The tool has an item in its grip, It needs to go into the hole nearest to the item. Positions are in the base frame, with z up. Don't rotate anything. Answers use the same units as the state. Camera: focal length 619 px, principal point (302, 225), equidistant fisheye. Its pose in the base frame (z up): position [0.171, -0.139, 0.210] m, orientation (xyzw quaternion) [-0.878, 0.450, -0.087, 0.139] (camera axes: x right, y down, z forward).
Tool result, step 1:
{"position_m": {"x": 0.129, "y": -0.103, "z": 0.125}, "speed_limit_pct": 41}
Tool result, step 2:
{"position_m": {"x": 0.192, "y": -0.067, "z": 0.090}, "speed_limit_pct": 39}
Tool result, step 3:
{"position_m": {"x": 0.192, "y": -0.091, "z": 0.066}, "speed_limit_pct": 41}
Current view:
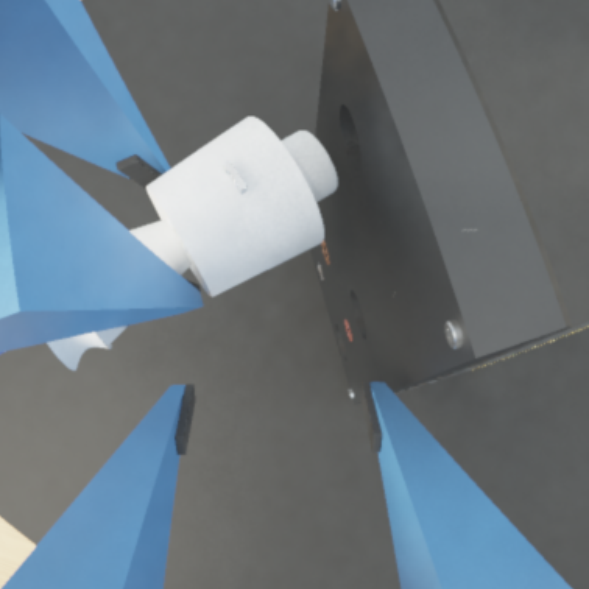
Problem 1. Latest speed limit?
41%
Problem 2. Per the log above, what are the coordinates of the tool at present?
{"x": 0.192, "y": -0.091, "z": 0.066}
